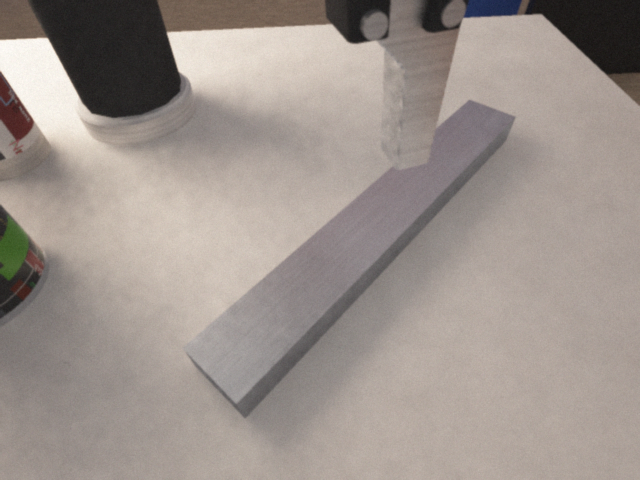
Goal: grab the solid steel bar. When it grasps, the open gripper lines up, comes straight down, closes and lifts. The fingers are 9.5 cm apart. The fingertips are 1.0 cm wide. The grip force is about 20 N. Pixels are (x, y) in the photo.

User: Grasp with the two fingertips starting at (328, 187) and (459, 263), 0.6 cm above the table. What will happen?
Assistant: It's held firmly, and lifts cleanly.
